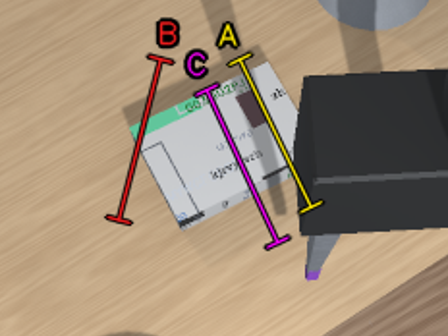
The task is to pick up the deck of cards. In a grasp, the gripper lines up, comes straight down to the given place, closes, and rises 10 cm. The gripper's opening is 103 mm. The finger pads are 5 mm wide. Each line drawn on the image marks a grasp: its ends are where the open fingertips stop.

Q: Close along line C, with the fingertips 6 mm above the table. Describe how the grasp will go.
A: It's held firmly, and lifts cleanly.
